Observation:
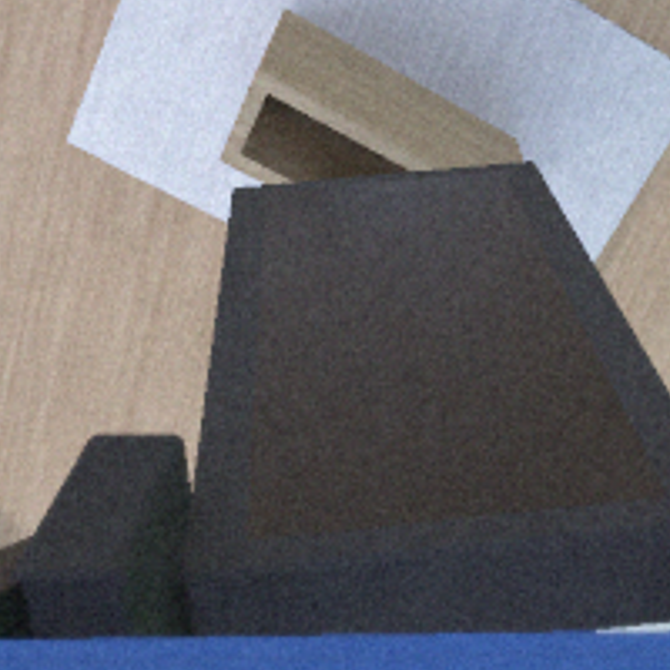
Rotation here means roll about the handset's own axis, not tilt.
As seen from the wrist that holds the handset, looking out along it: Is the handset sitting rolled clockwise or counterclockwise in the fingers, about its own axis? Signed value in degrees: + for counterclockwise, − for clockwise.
2.5
